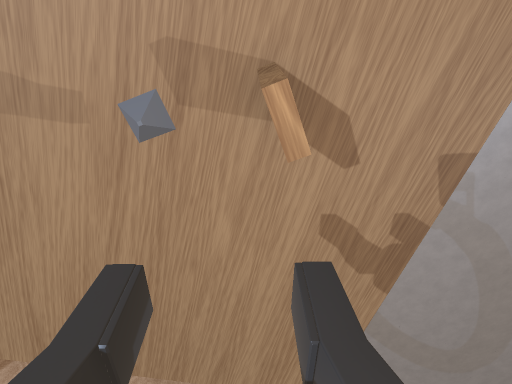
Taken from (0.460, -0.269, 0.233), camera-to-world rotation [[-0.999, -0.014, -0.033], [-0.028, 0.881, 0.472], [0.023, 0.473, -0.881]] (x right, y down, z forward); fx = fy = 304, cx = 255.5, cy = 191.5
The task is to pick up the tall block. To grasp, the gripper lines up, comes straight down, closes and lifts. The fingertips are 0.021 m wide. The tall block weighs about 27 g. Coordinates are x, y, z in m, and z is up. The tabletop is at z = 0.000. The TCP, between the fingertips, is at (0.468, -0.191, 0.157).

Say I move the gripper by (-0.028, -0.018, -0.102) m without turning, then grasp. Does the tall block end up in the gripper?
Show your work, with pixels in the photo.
Open fingertips: (238, 141) and (318, 140)
Their height above the table: 0.054 m
Way in: clear.
The fingers overlap it by 0.027 m from their tips.
Width at the pads: 0.018 m
Once gripped, the pads press on it head-on.
Weight: about 27 g
Center of mass: (280, 105), 0.016 m horizontally from the middle of where it's gripped
The pads can hold that.
Answer: Yes

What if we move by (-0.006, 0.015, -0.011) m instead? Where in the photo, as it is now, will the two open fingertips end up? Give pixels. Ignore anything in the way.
(177, 295) and (300, 293)

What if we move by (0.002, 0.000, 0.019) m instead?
(122, 337) and (293, 334)
